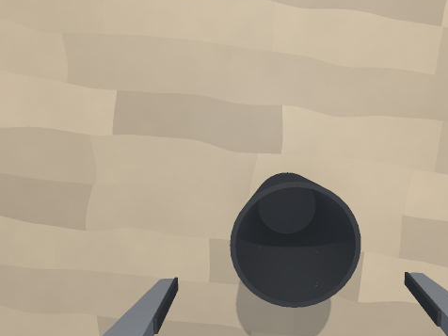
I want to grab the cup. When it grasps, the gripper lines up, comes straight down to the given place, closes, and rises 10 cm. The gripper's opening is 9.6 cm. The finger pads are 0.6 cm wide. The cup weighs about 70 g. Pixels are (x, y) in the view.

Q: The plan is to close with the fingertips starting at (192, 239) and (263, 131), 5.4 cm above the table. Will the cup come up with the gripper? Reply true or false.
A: false
